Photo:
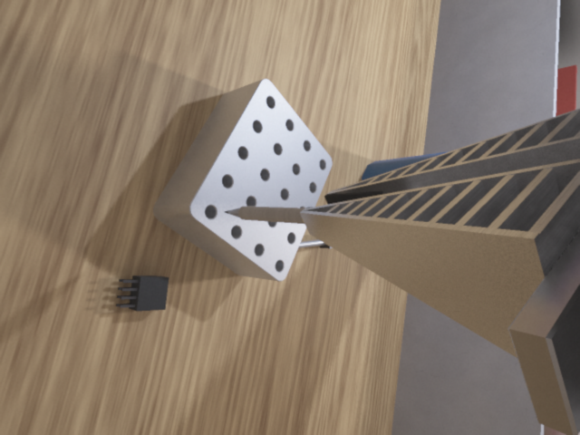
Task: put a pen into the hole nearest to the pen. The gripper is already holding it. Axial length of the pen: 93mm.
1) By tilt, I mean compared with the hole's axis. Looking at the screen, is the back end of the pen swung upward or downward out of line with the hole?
downward

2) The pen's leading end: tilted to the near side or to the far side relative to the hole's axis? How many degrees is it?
near side, 1 degree

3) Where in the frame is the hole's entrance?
(211, 212)

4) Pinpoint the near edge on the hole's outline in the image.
(205, 212)

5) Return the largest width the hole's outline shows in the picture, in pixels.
14 px

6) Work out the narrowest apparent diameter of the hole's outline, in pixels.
11 px

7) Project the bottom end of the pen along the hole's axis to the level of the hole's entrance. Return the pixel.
(210, 212)

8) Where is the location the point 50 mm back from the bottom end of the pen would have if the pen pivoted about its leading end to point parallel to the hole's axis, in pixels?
(285, 210)
